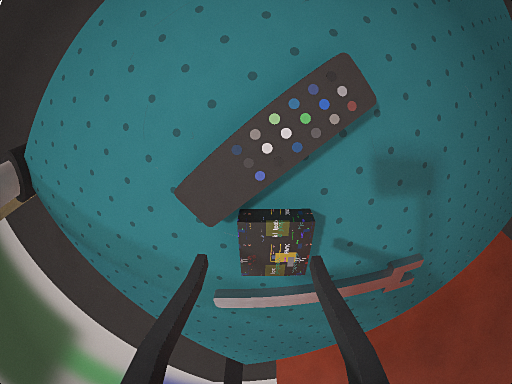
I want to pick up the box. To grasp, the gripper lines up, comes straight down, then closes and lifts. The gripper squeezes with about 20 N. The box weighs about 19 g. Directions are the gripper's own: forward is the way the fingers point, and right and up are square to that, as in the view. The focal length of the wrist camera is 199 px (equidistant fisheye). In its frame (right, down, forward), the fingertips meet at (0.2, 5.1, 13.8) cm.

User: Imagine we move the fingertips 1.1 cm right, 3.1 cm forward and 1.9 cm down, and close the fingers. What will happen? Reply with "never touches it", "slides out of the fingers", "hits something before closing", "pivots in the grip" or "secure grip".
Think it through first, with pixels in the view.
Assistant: Open fingertips: (229, 251) and (312, 251)
Their height above the table: 1.1 cm
Way in: clear.
The fingers overlap it by 0.9 cm from their tips.
Width at the pads: 6.0 cm
Once gripped, the pads press on it head-on.
Weight: about 19 g
Center of mass: (274, 244), 0.8 cm horizontally from the middle of where it's gripped
The pads can hold that.
Answer: secure grip

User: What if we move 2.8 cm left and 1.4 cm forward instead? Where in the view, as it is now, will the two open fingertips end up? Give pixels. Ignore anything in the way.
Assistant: (178, 244) and (271, 249)

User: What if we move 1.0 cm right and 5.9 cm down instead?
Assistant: (228, 303) and (309, 303)
